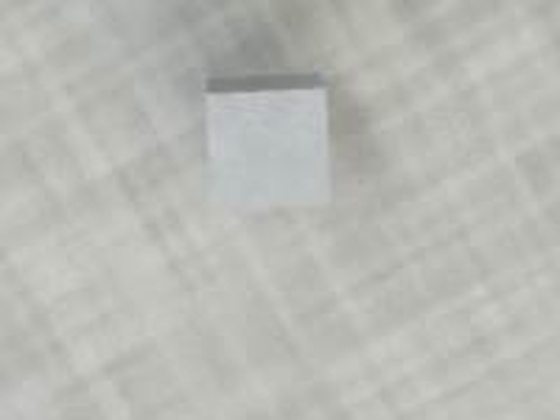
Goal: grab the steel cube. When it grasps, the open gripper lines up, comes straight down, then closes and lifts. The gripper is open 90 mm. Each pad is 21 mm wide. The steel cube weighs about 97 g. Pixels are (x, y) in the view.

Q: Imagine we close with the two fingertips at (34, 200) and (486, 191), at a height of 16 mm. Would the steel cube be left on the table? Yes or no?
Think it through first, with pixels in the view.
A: Way in: clear.
The fingers overlap it by 7 mm from their tips.
Width at the pads: 22 mm
Once gripped, the pads press on it head-on.
Weight: about 97 g
Center of mass: (267, 140), 7 mm horizontally from the middle of where it's gripped
The pads can hold that.
Answer: No
